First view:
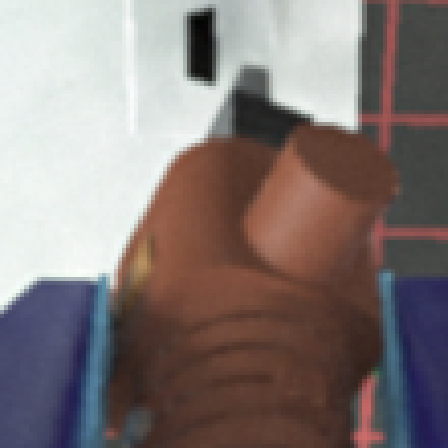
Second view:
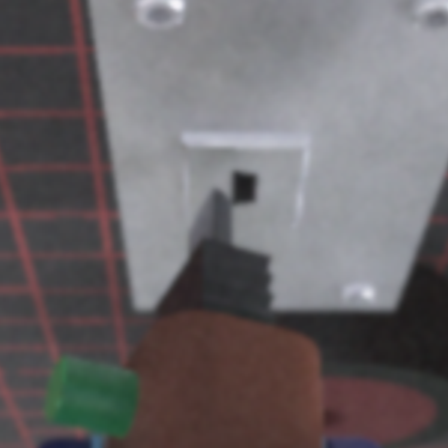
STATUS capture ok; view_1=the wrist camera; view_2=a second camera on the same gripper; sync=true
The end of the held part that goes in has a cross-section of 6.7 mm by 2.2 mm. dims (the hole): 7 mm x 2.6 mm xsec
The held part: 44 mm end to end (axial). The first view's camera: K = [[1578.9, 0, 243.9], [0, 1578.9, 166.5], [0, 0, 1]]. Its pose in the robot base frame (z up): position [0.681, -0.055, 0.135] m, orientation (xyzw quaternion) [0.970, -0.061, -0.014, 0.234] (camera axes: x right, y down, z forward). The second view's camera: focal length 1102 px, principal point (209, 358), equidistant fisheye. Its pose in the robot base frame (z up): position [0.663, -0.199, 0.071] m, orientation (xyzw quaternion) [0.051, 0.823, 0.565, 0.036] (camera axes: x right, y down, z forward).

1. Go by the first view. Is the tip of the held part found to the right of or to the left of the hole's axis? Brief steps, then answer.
Leading end at (241, 84), hole at (200, 47)
Gap along the axis ≈ 2.8 mm
Pushed straight in, it lands at (241, 70)
Its miss has a component of 41.4 px to the right
Scale that way ≈ 12.29 px/mm
Offset = 41.4 / 12.29 = 3.4 mm
Answer: right
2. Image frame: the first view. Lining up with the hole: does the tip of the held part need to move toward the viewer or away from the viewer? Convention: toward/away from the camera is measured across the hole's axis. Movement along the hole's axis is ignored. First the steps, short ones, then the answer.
The first view: leading end at (241, 84), hole at (200, 47)
The second view: leading end at (211, 202), hole at (244, 188)
Let g be the gap along the axis, d the offset away from the first view's camera, and s the offset to the right in the first view
s ≈ 3.4 mm
In the first view it looks 2.8 mm out along the axis: 0.39 g + 0.92 d - 0.03 s = 2.8
In the second view it looks 1.3 mm out along the axis: 0.87 g - 0.5 d - 0.03 s = 1.3
Solving: g = 2.8 mm, d = 2.0 mm
Answer: toward
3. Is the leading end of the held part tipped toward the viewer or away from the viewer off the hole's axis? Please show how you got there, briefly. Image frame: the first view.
Leading end at (241, 84)
30 mm back along its center line: (241, 351)
If it were straight, that would be at (242, 278)
The difference has a component of 78.2 px away from the viewer
At about 13.2 px/mm, that's 78.2 / 13.2 = 5.9 mm
Its rear end leans asin(5.9 / 30) = 11° that way, so its leading end points toward the viewer
Answer: toward
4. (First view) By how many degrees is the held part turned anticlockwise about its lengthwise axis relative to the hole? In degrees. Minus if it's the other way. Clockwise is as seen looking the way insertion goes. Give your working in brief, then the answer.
Across its leading end, its midline runs from (233, 80) to (250, 87)
Matched to the hole, that would run from (232, 84) to (251, 84)
So it's rolled about 24° clockwise
Answer: -24
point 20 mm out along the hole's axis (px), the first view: (194, 158)
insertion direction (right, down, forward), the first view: [0.00, -0.46, 0.89]
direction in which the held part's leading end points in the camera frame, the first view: [0.00, -0.62, 0.78]
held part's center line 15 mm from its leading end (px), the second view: (211, 331)
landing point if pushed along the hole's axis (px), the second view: (211, 178)
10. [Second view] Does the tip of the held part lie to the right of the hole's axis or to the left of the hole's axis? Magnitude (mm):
3.3 mm left
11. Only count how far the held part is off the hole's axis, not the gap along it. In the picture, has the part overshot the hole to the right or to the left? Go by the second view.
It has overshot to the left.
